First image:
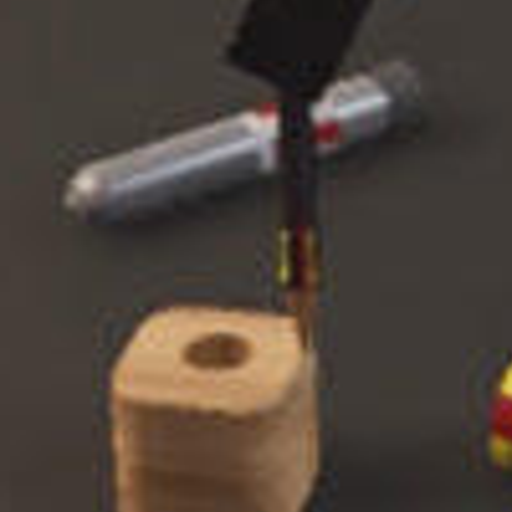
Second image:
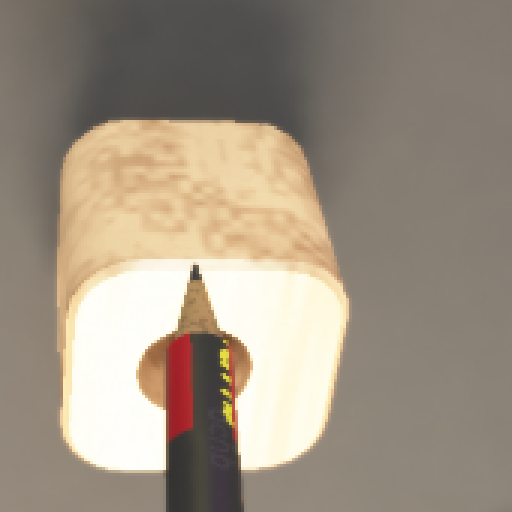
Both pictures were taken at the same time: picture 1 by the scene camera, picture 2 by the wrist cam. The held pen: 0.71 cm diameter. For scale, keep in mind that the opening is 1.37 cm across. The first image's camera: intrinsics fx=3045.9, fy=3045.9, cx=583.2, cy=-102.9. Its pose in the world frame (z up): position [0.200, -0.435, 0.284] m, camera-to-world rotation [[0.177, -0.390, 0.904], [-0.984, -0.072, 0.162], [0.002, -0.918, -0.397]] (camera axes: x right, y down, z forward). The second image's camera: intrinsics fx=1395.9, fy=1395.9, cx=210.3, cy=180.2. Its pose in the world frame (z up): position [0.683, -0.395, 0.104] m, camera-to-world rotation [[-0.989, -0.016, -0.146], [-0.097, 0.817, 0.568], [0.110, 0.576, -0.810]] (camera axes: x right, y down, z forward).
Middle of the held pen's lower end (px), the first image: [303, 355]
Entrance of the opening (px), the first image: [218, 352]
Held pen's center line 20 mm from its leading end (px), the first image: [300, 256]
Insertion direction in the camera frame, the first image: [0.00, 0.92, 0.40]
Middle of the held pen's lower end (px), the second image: [194, 266]
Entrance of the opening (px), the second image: [194, 371]
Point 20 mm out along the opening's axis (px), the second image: [213, 503]
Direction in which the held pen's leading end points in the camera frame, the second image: [-0.03, -0.59, 0.81]
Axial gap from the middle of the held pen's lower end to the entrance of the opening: 0.2 mm
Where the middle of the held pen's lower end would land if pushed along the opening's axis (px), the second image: [194, 265]
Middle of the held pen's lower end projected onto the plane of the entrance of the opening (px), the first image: [303, 356]
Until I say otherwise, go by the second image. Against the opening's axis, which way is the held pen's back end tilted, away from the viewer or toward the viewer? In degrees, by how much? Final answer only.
0°
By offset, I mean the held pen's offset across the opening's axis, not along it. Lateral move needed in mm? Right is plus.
-1.9 mm
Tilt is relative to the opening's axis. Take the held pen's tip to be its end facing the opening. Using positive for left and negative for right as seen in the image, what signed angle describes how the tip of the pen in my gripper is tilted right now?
-4°
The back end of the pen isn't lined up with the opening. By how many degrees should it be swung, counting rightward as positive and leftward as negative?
+4°
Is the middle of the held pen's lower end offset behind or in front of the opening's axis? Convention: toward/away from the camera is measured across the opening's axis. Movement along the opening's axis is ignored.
In front
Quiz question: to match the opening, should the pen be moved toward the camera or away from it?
Away from it
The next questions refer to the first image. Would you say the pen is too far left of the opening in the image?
No
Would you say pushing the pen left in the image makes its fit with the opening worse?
No
